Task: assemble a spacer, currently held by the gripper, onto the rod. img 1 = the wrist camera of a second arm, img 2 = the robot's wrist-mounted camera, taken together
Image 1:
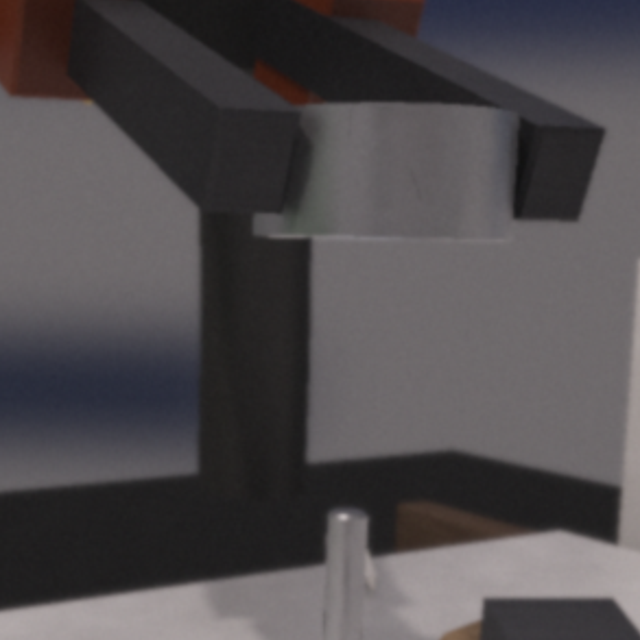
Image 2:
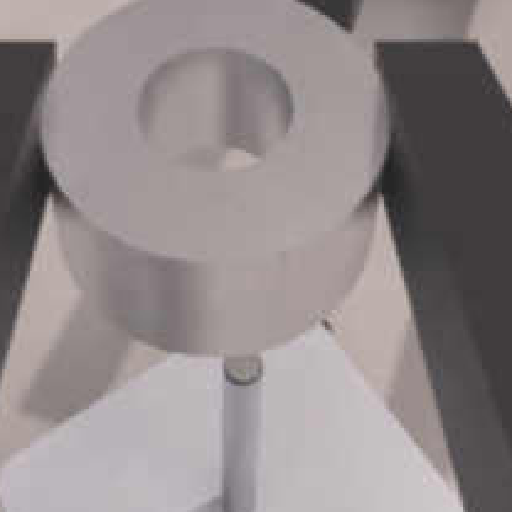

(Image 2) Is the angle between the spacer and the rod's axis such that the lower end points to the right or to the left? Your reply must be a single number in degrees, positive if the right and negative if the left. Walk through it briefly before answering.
Lower end at [215, 204]
10 mm back along its center line: [215, 156]
If it were straight, that would be at [215, 156]
The difference has a component of 0.0 px to the left
At about 8.05 px/mm, that's 0.0 / 8.05 = 0.0 mm
Its rear end leans asin(0.0 / 10) = 0° that way
Final answer: 0
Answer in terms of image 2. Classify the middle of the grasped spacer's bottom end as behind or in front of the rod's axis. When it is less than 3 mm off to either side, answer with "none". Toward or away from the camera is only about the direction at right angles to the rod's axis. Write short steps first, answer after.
Image 2: lower end at [215, 204], rod at [242, 364]
Image 1: lower end at [379, 239], rod at [348, 511]
Let g be the gap along the axis, d the offset away from image 2's camera, and s the offset to the right in image 2
s ≈ -4.3 mm
In image 2 it looks 18.6 mm out along the axis: 0.45 g + 0.89 d + 0.02 s = 18.6
In image 1 it looks 44.5 mm out along the axis: 0.98 g - 0.19 d - 0.1 s = 44.5
Solving: g = 44.7 mm, d = -1.6 mm
Final answer: none
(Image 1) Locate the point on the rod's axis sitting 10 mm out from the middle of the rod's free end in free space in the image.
[350, 451]
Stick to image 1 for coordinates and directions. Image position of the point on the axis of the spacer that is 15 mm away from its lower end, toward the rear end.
[384, 145]
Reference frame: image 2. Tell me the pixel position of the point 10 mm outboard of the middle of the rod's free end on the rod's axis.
[244, 331]
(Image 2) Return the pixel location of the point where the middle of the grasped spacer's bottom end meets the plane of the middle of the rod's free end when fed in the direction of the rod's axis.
[215, 373]
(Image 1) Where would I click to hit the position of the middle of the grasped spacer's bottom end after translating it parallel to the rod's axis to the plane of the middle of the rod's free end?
[367, 508]
